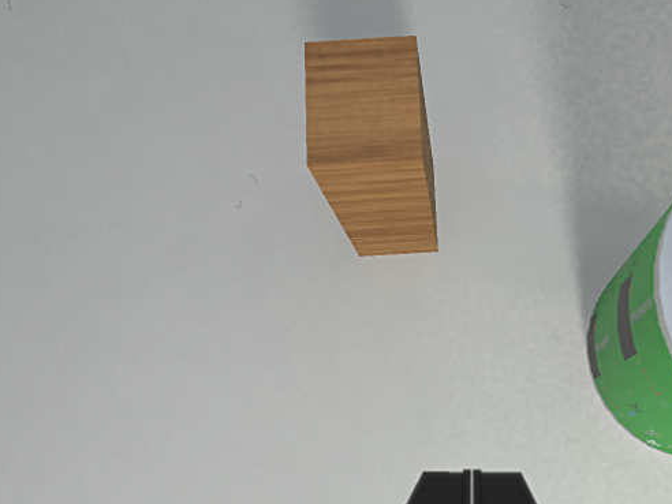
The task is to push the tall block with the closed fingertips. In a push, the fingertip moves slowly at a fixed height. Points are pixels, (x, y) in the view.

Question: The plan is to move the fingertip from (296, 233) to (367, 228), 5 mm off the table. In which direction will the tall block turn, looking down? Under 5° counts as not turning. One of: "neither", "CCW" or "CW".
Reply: CCW
